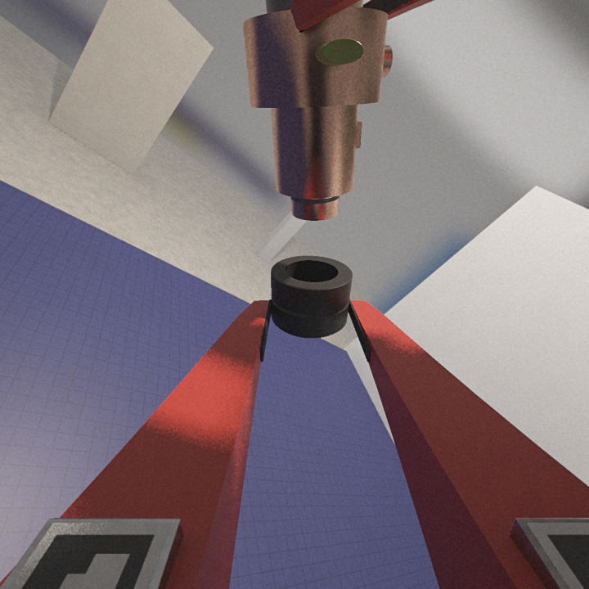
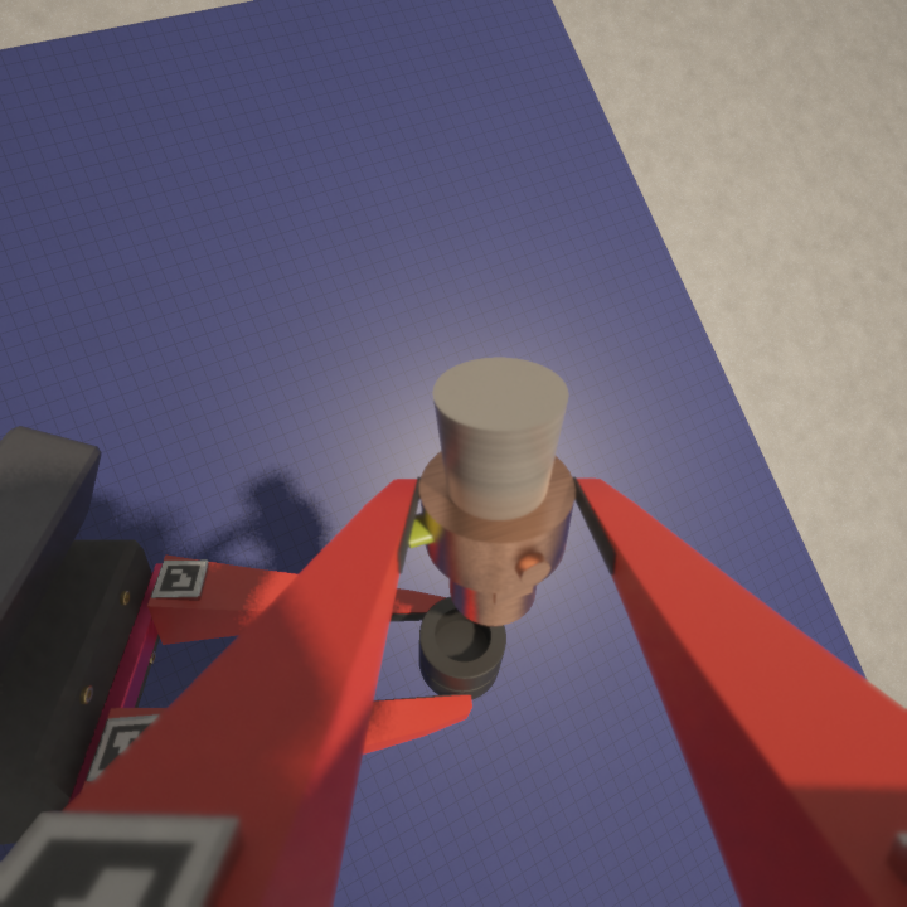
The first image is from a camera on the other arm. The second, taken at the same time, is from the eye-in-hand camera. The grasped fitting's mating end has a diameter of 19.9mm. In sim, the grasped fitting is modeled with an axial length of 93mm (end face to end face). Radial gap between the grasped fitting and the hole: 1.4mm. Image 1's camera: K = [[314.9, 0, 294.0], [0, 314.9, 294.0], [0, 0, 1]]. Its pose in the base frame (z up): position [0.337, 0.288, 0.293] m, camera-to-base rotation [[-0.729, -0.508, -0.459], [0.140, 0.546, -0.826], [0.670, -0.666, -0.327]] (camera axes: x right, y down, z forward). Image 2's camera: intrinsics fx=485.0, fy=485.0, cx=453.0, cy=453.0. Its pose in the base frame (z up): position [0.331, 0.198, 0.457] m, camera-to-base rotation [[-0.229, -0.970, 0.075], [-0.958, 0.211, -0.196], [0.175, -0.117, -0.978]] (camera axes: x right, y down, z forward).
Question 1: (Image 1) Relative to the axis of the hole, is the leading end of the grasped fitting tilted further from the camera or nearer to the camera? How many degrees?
5° further
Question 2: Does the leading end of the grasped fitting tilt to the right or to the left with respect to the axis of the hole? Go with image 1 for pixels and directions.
Right
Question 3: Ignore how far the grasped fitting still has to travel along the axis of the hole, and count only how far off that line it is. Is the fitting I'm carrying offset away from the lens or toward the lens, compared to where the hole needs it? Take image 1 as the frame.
It's offset away from the lens.
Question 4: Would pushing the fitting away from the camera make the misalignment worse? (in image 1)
Yes
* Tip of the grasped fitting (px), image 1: (314, 212)
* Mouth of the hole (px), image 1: (311, 270)
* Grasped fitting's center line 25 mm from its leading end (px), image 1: (314, 147)
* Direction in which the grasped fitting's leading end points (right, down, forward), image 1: [0.04, 0.84, 0.55]
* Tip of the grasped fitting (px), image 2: (491, 603)
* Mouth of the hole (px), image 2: (463, 633)
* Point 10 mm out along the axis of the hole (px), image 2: (465, 621)
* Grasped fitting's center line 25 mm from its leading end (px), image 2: (493, 560)
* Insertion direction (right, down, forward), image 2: [-0.06, 0.73, 0.68]
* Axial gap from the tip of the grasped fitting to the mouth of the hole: 22.4 mm
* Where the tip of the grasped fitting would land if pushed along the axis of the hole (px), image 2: (485, 632)
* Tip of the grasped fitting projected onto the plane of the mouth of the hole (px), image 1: (311, 262)
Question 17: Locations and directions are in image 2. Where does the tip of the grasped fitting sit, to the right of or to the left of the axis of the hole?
Right
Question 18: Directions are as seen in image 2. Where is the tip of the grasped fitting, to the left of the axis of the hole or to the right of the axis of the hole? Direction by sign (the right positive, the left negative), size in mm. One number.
8.6
